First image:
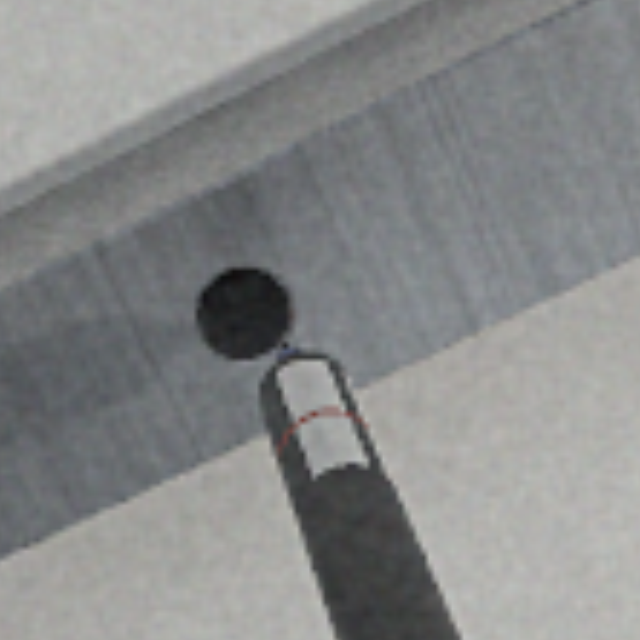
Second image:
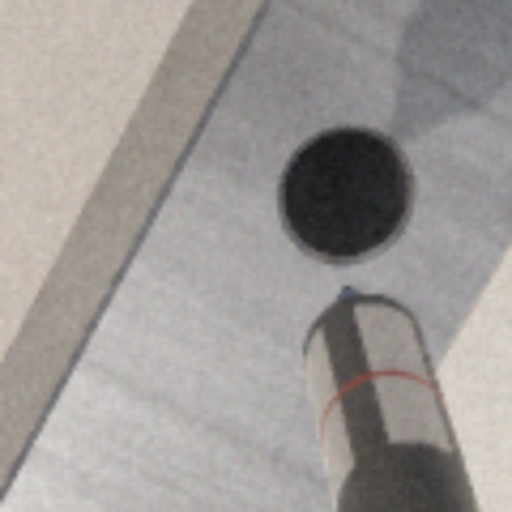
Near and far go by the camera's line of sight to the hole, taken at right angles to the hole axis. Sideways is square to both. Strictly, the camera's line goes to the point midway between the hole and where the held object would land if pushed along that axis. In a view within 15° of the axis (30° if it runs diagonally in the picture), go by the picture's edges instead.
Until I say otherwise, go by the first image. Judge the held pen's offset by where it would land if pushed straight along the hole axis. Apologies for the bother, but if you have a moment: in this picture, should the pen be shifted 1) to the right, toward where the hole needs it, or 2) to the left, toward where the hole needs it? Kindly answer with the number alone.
2
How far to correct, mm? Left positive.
2.7 mm
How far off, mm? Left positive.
-2.7 mm
